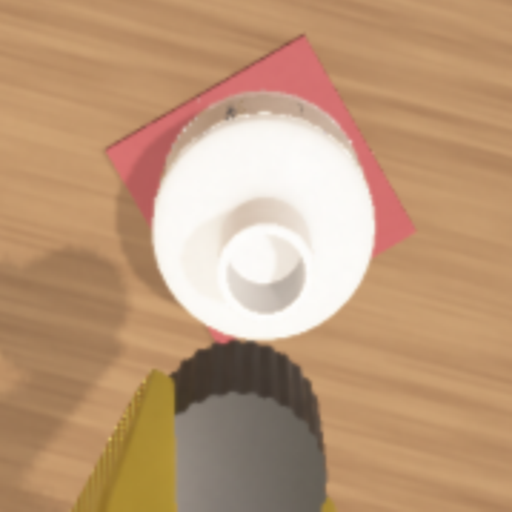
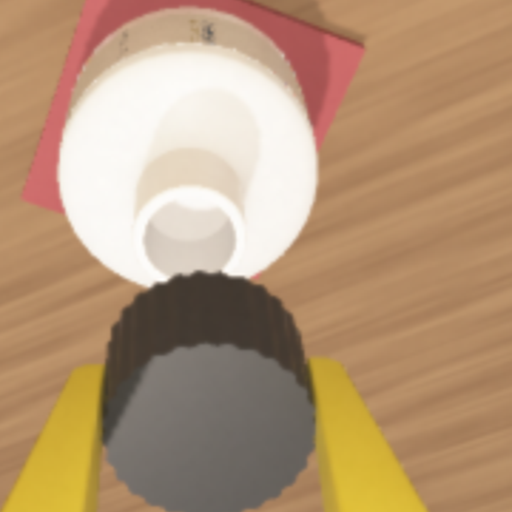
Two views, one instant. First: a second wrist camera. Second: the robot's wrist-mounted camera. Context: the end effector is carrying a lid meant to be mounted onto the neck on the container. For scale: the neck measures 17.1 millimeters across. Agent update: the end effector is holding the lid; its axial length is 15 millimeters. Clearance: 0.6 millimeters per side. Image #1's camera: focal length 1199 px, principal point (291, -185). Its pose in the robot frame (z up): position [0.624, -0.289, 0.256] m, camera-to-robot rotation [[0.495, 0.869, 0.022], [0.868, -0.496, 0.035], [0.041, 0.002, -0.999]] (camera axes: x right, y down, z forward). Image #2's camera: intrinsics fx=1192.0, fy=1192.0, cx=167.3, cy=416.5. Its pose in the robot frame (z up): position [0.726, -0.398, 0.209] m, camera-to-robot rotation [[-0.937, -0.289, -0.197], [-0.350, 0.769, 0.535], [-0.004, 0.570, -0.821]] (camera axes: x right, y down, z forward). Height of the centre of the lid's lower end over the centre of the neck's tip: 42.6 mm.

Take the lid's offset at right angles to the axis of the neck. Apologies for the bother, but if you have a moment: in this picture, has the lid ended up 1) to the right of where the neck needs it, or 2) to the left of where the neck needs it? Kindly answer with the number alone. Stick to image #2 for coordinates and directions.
1
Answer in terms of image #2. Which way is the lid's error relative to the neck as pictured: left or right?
Right
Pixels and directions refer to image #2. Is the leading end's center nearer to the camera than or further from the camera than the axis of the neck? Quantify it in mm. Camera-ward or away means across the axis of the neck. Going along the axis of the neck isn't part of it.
6.1 mm nearer
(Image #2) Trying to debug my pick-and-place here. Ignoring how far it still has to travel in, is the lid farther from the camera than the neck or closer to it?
Closer
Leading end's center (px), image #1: (237, 422)
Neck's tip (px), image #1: (266, 274)
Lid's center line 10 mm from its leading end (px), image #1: (236, 461)
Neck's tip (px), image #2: (189, 240)
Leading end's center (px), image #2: (204, 357)
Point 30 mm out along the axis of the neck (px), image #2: (192, 345)
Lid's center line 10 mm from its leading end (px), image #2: (207, 406)
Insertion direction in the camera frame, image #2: [0.00, -0.57, 0.82]
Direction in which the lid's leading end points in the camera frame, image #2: [-0.01, -0.58, 0.82]
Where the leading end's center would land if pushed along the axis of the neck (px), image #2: (198, 202)
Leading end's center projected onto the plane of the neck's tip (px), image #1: (238, 297)
